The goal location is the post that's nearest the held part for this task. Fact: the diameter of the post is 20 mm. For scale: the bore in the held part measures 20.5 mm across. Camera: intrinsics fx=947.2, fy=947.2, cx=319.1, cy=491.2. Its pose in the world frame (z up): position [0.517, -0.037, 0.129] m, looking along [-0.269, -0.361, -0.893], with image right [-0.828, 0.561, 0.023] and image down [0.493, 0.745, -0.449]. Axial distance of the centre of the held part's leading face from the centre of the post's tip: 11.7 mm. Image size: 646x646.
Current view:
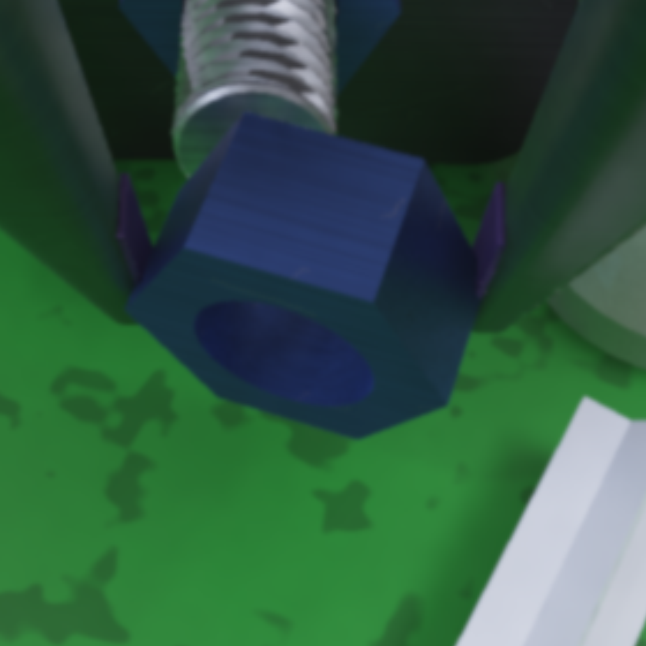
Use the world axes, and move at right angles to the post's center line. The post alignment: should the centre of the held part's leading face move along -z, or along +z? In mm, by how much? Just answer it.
0 mm

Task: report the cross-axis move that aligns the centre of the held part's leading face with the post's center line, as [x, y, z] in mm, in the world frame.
[7.5, -5.0, 0.1]

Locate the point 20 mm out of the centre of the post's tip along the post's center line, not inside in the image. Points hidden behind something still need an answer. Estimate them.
[250, 287]

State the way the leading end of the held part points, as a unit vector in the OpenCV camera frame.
[0.31, -0.89, 0.33]

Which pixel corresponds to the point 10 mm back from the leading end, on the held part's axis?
[303, 303]

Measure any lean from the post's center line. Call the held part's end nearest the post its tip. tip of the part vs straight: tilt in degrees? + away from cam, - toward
-7°

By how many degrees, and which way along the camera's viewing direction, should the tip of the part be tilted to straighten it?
7° away from the camera

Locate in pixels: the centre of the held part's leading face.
[331, 231]

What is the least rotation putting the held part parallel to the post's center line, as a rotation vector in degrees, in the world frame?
[6, -4, 18]

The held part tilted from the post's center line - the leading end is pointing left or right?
Right

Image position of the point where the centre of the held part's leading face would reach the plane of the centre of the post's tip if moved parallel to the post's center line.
[330, 155]

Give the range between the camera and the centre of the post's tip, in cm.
12.0 cm
